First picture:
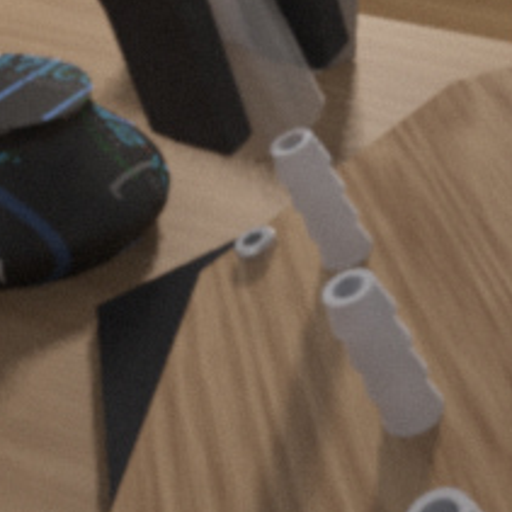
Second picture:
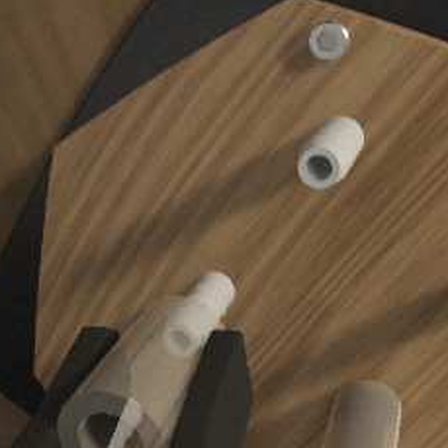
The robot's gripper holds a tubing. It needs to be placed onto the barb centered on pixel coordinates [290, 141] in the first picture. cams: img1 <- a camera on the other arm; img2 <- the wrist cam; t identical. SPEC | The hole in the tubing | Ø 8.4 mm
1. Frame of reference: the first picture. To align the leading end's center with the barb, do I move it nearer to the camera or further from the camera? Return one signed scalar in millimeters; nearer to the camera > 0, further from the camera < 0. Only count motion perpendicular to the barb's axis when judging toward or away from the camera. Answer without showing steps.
-26
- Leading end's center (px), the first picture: [271, 125]
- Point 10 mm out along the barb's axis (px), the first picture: [261, 83]
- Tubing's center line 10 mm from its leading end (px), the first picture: [233, 54]
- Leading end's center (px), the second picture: [182, 340]
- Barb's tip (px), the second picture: [318, 168]
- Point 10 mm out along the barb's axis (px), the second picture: [304, 187]
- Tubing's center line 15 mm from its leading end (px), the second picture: [143, 396]
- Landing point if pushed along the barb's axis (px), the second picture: [217, 290]
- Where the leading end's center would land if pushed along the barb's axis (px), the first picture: [327, 234]
